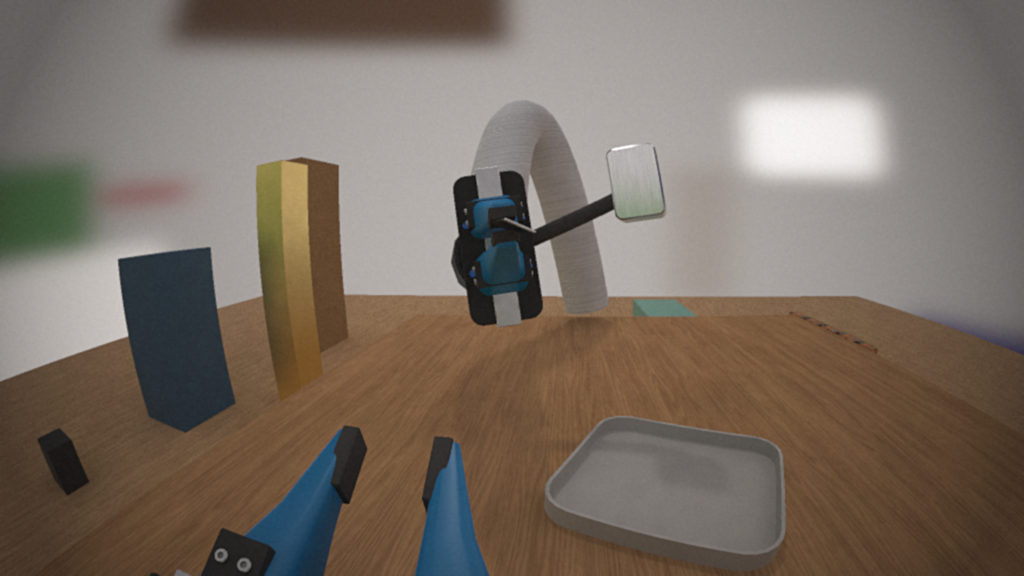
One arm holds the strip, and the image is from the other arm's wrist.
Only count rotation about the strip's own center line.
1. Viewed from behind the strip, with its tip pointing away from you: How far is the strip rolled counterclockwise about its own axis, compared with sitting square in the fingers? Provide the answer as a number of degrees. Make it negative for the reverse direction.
29.0

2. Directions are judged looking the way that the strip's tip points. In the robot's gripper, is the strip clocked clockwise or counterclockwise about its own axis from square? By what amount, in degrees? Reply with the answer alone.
Counterclockwise, 29.0°

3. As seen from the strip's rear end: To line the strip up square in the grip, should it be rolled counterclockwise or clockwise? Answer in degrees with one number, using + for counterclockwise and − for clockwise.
-29.0
